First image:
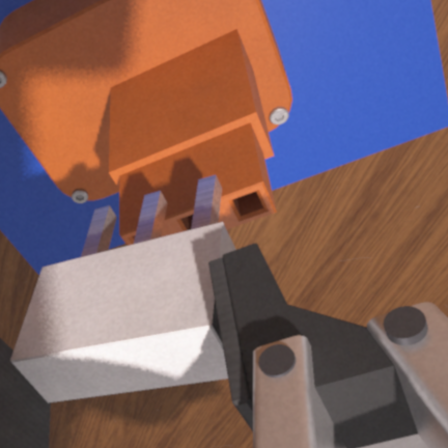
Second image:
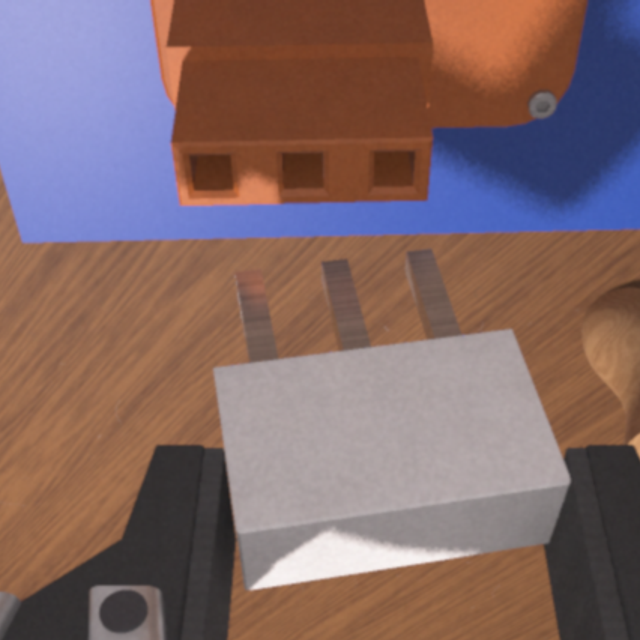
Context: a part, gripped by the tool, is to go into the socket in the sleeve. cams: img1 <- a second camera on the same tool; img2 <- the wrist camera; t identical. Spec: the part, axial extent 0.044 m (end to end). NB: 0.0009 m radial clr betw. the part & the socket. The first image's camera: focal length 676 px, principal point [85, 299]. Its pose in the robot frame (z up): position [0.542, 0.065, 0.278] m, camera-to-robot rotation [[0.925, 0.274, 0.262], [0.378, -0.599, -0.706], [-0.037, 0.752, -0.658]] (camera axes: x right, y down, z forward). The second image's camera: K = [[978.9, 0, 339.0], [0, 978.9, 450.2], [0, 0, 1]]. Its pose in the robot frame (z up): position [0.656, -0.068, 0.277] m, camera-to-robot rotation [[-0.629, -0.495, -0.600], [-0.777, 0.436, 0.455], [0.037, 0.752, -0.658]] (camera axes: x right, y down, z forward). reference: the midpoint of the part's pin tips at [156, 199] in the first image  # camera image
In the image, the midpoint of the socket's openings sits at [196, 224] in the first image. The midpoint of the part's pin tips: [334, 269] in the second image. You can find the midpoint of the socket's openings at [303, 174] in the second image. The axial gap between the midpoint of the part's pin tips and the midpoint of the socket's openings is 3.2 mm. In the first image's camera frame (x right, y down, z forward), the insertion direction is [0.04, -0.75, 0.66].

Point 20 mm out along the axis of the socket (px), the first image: [203, 291]
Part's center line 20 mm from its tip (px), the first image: [141, 266]
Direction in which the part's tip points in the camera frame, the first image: [0.20, -0.73, 0.65]
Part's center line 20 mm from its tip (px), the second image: [362, 377]
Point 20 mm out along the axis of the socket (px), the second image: [305, 270]
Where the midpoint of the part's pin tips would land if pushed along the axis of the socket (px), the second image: [333, 255]
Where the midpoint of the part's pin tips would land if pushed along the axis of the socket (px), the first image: [155, 189]
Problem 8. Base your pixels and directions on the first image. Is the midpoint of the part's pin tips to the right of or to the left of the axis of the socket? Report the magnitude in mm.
8.2 mm left
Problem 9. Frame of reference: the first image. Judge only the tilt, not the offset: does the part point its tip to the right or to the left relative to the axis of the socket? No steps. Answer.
Right
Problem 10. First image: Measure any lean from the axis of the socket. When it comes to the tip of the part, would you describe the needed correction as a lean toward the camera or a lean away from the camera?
Toward
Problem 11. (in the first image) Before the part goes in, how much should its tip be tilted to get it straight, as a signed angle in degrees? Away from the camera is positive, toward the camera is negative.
-1.8°
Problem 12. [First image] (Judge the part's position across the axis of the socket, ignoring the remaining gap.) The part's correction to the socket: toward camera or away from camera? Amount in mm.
Away from camera, 11.2 mm.
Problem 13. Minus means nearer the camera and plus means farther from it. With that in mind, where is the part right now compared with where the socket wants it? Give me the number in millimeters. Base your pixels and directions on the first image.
-11.2 mm
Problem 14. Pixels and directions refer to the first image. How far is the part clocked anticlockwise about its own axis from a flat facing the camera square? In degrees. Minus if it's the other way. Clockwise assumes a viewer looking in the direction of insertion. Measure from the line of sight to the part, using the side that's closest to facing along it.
33.5
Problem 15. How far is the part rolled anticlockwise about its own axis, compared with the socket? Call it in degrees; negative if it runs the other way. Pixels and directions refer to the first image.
0.0
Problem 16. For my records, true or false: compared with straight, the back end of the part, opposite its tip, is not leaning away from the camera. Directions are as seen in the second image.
False
